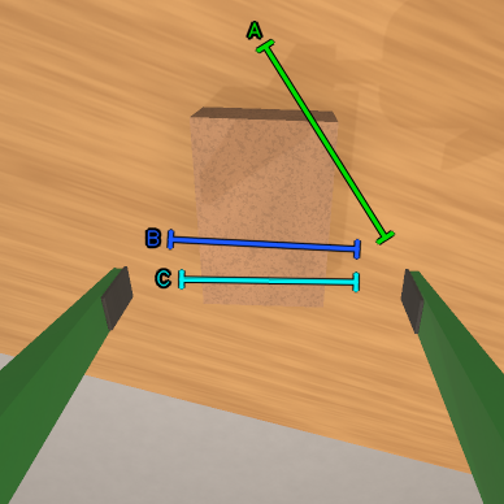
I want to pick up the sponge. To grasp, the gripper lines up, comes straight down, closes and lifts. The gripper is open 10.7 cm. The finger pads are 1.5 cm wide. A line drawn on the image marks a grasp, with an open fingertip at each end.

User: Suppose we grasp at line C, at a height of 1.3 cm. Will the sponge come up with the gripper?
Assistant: Yes.
